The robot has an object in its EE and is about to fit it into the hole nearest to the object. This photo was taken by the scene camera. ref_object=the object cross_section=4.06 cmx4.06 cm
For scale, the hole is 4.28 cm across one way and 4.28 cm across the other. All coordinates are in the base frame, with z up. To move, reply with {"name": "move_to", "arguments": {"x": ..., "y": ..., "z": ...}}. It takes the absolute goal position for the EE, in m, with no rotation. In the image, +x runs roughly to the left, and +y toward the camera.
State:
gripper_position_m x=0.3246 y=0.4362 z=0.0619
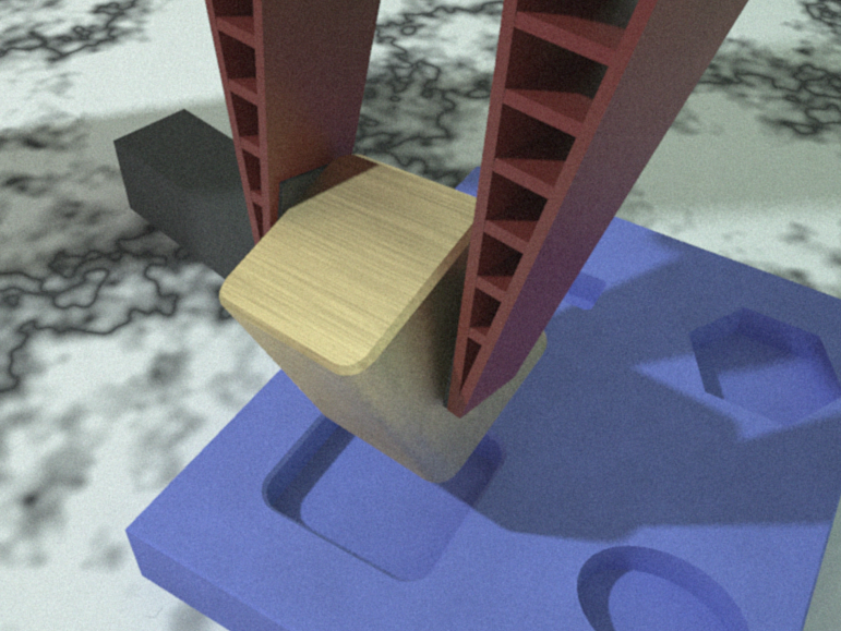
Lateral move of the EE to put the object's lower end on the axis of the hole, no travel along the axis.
{"name": "move_to", "arguments": {"x": 0.3347, "y": 0.4433, "z": 0.0619}}
